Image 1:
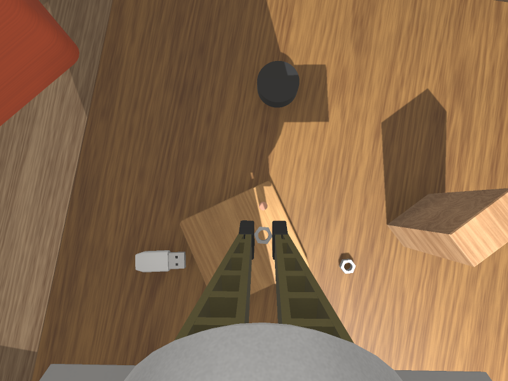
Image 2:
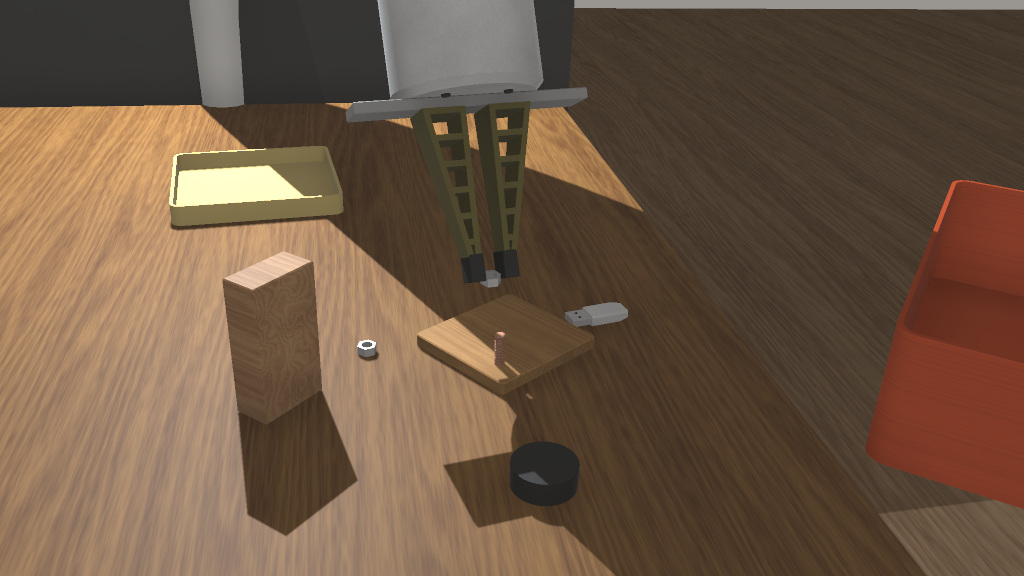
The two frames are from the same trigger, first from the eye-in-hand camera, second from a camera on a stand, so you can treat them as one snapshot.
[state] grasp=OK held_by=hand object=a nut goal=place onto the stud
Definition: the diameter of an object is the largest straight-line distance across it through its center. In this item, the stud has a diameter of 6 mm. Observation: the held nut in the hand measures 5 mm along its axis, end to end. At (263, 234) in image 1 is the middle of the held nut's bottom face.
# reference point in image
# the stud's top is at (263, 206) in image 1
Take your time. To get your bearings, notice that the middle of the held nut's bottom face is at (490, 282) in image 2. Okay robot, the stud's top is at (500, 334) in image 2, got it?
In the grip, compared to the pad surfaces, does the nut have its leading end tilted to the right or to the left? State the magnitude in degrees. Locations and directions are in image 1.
Unclear from this view: somewhere between 12.0° left and 16.0° right. A closer look or another angle would help.

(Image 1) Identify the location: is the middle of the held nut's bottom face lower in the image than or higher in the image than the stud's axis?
Lower

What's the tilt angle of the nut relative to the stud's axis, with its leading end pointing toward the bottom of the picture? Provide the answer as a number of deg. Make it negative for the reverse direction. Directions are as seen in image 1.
3.1

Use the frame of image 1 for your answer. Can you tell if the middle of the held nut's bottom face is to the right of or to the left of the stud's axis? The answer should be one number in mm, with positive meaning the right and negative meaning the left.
0

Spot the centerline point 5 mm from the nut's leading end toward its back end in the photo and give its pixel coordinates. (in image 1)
(263, 235)

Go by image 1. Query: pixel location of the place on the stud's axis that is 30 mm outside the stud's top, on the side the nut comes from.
(263, 206)

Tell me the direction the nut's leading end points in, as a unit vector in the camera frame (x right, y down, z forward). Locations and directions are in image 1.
[0.01, 0.11, 0.99]

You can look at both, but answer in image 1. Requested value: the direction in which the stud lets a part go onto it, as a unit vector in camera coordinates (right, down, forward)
[0.03, 0.05, 1.00]

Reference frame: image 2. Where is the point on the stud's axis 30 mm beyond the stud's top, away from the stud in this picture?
(502, 284)

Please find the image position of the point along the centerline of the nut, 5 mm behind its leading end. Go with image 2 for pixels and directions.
(490, 274)

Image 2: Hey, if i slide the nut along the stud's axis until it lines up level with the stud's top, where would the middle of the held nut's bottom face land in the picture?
(489, 319)

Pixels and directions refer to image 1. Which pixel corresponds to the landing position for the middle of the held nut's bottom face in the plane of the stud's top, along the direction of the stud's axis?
(263, 231)
